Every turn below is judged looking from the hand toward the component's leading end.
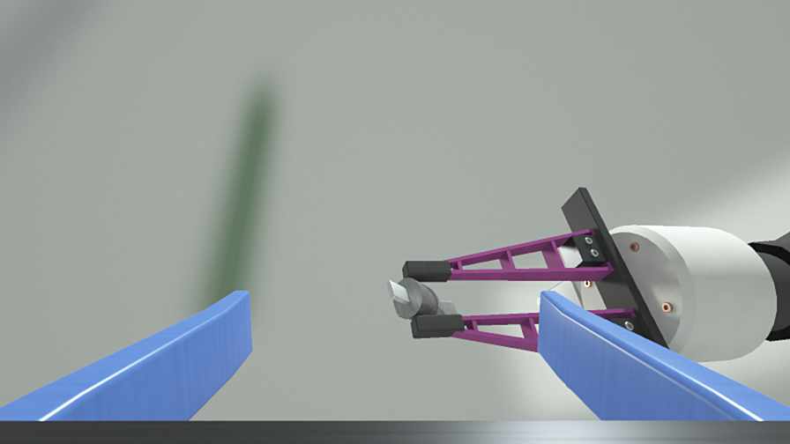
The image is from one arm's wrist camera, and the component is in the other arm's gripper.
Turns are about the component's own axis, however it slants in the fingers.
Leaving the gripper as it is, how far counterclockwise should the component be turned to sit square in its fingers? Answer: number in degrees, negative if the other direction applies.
+11
